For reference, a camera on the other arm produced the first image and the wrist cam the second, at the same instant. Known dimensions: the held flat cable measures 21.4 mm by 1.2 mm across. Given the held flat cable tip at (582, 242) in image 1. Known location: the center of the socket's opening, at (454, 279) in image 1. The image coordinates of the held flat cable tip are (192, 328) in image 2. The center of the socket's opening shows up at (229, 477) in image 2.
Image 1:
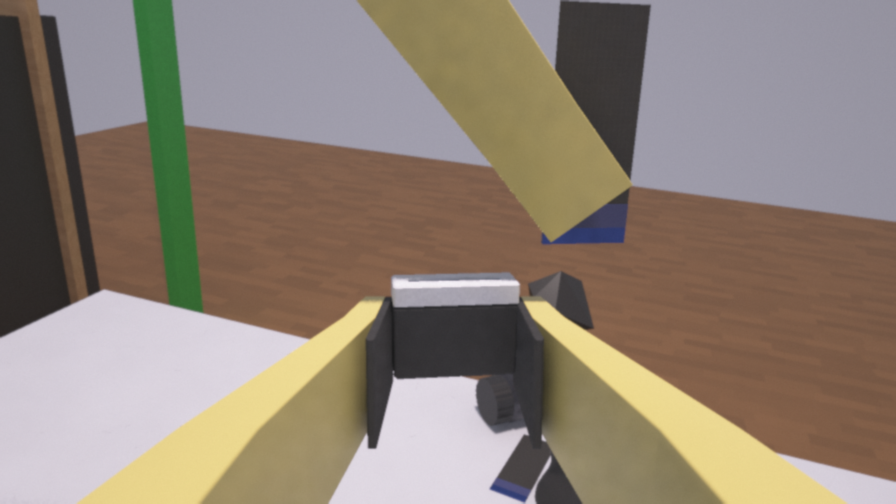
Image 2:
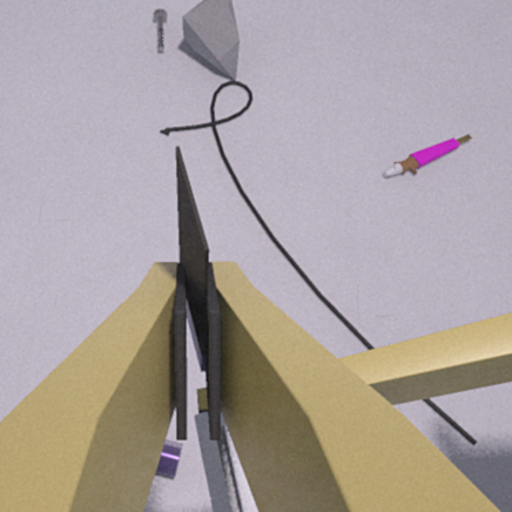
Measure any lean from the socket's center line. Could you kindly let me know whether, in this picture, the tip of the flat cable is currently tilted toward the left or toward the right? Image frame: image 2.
The tip is tilted toward the left.
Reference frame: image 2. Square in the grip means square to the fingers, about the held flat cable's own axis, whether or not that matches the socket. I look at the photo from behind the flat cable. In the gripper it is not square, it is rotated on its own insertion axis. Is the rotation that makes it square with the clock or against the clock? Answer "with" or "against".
with
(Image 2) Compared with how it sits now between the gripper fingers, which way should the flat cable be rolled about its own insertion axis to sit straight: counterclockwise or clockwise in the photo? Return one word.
clockwise
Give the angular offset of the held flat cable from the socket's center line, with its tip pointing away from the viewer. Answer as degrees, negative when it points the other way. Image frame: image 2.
-1
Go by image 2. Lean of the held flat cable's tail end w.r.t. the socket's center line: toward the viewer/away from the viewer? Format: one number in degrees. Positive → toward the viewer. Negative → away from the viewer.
-1
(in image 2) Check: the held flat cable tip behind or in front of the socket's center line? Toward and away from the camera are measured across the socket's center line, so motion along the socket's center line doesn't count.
behind
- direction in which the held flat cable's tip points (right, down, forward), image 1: [-0.03, 0.95, 0.30]
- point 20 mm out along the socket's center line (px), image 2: (228, 455)
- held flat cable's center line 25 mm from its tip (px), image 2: (192, 279)
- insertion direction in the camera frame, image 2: [0.09, 0.50, 0.86]
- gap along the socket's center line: 8 mm
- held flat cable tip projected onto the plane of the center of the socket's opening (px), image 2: (194, 341)
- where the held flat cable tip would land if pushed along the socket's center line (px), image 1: (580, 274)
